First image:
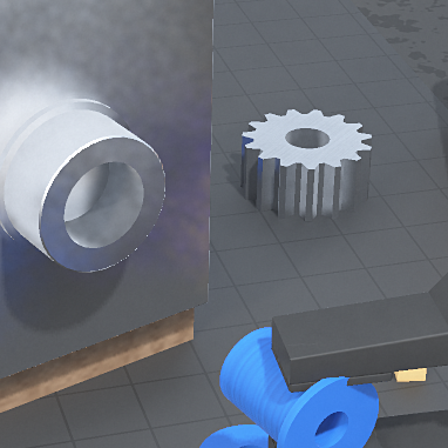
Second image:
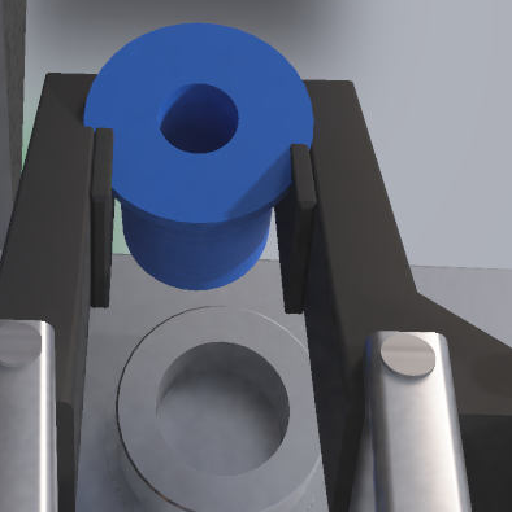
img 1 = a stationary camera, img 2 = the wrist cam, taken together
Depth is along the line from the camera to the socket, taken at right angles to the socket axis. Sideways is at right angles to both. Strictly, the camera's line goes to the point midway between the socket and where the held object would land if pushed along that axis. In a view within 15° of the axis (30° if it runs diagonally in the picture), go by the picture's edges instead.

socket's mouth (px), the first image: x=104, y=205
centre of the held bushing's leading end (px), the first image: x=255, y=365
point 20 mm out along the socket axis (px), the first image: x=153, y=241
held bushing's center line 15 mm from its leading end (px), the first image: x=298, y=402
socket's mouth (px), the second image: x=222, y=407
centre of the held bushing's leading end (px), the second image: x=195, y=221
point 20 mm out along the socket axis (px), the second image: x=230, y=367
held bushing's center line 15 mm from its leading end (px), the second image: x=197, y=165
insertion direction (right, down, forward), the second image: [0.00, 0.55, 0.84]
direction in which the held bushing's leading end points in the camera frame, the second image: [0.03, 0.56, 0.83]
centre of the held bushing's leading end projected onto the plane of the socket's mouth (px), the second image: x=178, y=381
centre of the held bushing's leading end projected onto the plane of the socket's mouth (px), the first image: x=90, y=237

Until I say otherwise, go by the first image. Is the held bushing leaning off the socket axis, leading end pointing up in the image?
yes

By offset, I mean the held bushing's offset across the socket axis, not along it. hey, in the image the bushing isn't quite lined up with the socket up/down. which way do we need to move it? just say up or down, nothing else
up

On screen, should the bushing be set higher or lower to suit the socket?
higher

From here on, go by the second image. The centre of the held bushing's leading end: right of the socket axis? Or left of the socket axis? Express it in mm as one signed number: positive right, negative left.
-8

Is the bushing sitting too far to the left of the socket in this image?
Yes

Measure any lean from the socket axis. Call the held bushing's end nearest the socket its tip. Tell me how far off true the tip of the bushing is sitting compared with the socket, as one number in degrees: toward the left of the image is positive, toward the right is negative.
-2°

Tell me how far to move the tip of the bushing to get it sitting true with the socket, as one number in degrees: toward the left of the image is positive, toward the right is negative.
2°
